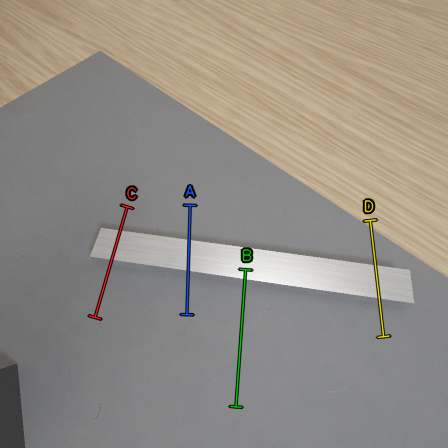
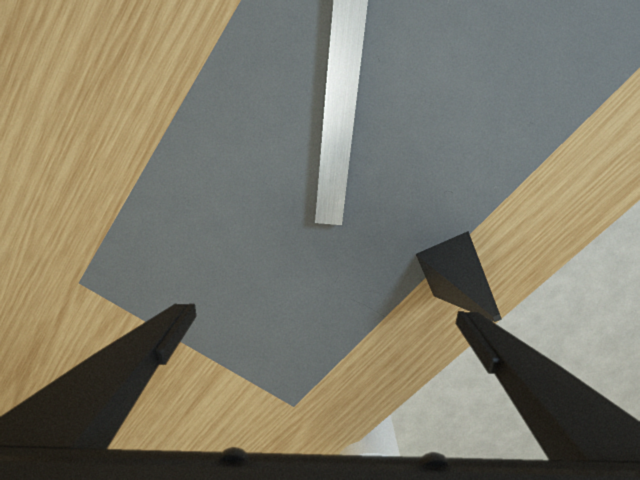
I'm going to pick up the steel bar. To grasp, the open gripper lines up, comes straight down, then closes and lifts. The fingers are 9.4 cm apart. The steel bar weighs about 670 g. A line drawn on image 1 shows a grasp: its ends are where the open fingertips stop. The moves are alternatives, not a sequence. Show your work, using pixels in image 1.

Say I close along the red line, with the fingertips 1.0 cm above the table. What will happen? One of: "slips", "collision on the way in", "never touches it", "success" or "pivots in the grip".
Open fingertips: (95, 317) and (127, 206)
Way in: clear.
The fingers overlap it by 0.4 cm from their tips.
Width at the pads: 2.5 cm
Once gripped, the pads press on it head-on.
Weight: about 670 g
Center of mass: (246, 266), 10.6 cm horizontally from the middle of where it's gripped
That's more twist than the pads can resist.
Answer: pivots in the grip

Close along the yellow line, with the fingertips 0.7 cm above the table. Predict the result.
Open fingertips: (383, 336) and (370, 220)
Way in: clear.
The fingers overlap it by 0.6 cm from their tips.
Width at the pads: 2.5 cm
Once gripped, the pads press on it head-on.
Weight: about 670 g
Center of mass: (246, 266), 10.0 cm horizontally from the middle of where it's gripped
That's more twist than the pads can resist.
Answer: It swings in the fingers, since they grip too far from its center of mass.
